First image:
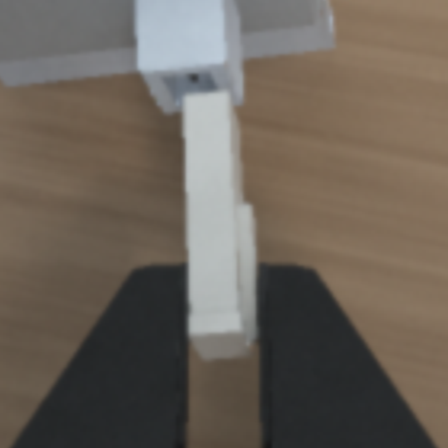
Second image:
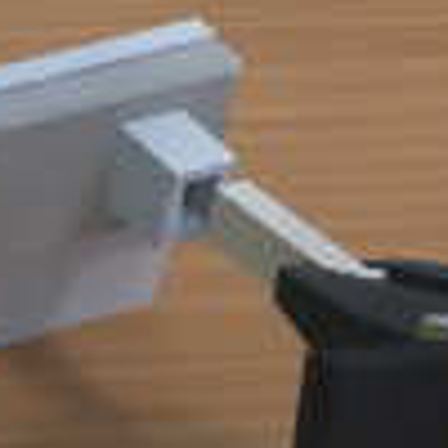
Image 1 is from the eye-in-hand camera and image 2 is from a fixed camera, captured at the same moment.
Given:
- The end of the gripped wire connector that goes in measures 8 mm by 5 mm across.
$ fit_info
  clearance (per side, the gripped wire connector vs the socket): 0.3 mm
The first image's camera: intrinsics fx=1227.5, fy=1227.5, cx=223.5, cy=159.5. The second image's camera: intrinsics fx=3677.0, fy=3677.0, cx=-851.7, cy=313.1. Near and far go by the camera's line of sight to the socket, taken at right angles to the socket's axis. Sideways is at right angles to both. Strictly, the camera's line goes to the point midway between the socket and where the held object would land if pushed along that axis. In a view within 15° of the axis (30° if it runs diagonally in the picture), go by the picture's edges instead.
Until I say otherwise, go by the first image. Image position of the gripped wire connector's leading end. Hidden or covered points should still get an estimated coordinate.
x=211, y=107
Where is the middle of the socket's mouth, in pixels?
x=192, y=89
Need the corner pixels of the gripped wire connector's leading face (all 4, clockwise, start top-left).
x=183, y=93, x=228, y=88, x=238, y=120, x=196, y=125
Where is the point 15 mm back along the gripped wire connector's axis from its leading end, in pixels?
x=216, y=231
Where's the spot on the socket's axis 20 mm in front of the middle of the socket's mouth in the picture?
x=199, y=257
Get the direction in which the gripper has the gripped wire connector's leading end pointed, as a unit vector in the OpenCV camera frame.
[-0.04, -0.91, 0.42]
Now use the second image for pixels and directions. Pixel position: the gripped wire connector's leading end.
x=224, y=208
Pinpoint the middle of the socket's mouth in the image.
x=196, y=204
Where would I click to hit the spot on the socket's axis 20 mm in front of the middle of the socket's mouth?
x=291, y=287
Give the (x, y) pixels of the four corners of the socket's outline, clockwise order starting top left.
x=185, y=182, x=220, y=173, x=207, y=226, x=173, y=235
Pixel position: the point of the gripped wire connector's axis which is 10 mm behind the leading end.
x=272, y=244
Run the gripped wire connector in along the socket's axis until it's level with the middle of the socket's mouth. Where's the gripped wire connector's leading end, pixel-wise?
x=211, y=197
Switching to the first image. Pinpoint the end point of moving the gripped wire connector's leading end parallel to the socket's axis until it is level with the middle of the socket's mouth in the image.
x=210, y=85
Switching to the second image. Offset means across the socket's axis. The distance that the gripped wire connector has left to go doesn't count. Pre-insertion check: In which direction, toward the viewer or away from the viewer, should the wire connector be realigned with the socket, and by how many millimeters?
Toward the viewer, 1.2 mm
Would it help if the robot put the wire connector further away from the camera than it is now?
No
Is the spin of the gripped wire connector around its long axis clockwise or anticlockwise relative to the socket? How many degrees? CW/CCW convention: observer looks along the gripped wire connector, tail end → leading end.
1° clockwise
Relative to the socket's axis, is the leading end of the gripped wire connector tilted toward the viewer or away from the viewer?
away
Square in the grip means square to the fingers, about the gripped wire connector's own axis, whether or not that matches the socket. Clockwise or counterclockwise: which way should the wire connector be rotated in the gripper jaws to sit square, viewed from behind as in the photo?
Clockwise
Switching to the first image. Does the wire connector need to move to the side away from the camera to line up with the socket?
Yes
